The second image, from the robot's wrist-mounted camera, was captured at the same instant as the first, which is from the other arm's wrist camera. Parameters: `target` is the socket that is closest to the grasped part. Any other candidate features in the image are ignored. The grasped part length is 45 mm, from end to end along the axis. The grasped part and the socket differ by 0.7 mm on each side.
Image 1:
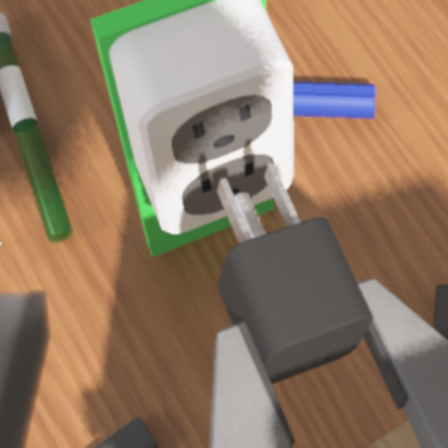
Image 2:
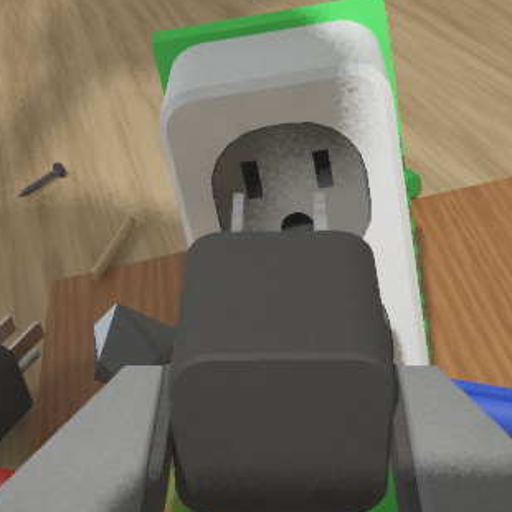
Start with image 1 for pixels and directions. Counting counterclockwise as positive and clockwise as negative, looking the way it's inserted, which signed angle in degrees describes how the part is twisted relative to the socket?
-10°
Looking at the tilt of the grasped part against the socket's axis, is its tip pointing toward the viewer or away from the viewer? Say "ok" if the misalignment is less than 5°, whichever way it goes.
ok
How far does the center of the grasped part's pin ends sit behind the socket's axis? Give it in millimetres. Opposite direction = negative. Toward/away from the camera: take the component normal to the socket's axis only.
-4.1
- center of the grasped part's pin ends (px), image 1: [241, 185]
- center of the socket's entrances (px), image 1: [223, 131]
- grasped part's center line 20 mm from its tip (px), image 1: [273, 256]
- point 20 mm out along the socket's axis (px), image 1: [252, 196]
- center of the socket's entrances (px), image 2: [292, 199]
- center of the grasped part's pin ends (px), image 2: [278, 235]
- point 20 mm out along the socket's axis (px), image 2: [294, 260]
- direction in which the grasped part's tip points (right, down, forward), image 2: [-0.01, -0.49, 0.87]
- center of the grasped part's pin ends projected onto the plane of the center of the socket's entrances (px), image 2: [278, 182]
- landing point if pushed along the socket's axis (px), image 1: [215, 126]
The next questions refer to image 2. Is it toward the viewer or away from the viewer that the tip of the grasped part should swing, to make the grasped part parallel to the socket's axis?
away
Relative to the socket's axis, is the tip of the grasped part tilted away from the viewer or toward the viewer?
toward
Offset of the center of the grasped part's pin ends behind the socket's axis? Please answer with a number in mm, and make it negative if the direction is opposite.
-3.5
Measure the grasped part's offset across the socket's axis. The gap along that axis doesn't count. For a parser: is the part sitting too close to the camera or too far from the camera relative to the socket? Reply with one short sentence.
It is too close to the camera.
